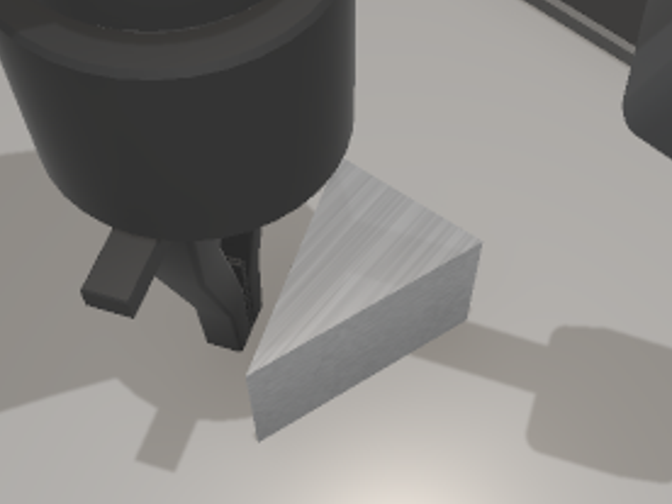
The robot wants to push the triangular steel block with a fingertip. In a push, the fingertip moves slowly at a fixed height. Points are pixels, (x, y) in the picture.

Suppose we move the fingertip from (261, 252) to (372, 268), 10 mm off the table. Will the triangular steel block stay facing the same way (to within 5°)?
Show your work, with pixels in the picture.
In the picture, it goes mostly right.
The center of mass is at (357, 294). Projected to the push's height, it's at (356, 313).
The push's line passes above the center of mass.
Pushing right, above the center of mass, turns it clockwise.
Answer: No.
